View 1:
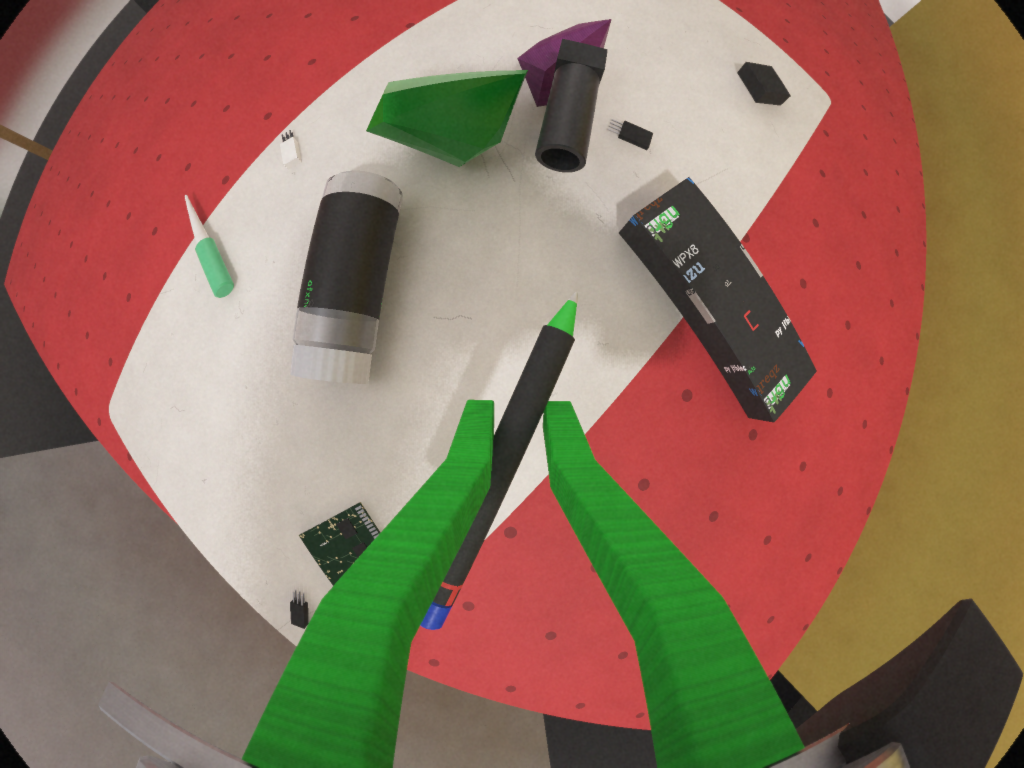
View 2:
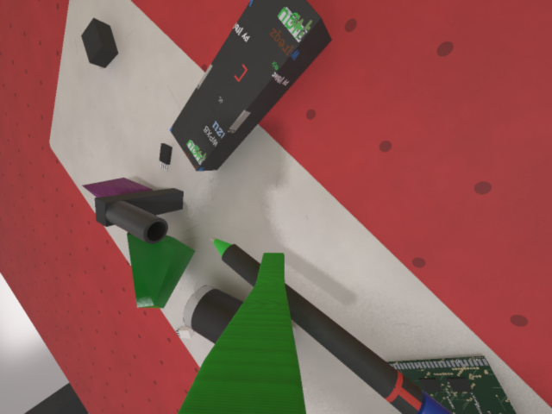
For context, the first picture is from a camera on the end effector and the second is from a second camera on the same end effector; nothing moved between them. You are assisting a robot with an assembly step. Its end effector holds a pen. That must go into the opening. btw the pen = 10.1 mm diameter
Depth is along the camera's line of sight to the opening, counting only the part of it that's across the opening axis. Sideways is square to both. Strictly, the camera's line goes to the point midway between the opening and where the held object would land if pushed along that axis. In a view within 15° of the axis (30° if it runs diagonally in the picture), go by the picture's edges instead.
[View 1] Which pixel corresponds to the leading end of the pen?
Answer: [576, 292]
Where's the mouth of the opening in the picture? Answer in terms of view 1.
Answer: [560, 159]
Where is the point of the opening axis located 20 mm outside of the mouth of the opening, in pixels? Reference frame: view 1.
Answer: [549, 210]
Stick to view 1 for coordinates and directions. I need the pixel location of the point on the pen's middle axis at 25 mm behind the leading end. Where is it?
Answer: [542, 369]
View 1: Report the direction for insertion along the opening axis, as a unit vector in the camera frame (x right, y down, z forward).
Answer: [0.20, -0.98, -0.01]
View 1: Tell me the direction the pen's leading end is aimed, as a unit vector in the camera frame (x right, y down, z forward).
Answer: [0.41, -0.91, 0.06]
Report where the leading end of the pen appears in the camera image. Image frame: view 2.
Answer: [210, 237]
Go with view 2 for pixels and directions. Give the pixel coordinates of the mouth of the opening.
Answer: [156, 231]
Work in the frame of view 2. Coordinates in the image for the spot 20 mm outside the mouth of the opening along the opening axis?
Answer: [178, 242]
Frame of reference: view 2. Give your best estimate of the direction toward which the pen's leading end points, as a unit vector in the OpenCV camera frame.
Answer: [-0.78, -0.49, 0.40]
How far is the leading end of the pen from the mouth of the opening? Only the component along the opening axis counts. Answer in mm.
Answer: 44.5 mm
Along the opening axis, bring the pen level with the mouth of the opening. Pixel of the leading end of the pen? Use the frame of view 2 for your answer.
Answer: [155, 212]
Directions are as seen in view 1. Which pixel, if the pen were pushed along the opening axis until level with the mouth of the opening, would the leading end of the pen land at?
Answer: [598, 167]
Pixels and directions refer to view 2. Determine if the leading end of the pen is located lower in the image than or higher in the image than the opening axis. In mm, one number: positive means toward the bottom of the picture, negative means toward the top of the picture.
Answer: -9.6
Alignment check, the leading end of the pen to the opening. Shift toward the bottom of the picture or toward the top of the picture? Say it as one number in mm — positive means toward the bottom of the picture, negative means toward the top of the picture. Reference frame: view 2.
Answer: 9.6
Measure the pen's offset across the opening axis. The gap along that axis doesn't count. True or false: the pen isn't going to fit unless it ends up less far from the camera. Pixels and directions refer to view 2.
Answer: False
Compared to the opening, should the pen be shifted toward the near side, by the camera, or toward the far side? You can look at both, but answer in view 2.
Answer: Toward the far side, 8.3 mm.
